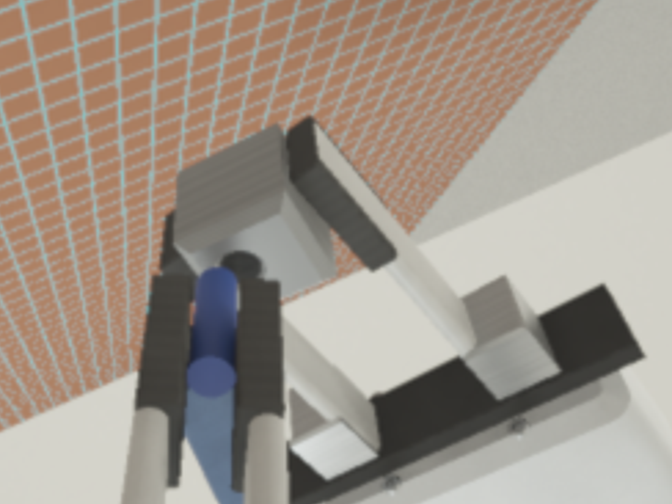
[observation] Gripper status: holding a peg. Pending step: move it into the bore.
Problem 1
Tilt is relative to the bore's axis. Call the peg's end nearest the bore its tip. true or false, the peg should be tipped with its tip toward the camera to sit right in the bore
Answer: true
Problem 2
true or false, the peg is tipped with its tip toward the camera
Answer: false
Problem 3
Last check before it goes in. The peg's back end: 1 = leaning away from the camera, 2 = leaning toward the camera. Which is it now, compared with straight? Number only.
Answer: 2
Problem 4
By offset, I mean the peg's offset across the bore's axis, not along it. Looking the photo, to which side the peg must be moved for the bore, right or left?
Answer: Right
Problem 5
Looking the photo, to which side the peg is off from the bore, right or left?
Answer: Left
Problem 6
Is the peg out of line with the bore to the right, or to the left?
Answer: left
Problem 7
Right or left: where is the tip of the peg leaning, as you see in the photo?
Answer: right
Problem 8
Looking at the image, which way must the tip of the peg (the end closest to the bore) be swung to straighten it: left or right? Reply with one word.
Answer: left
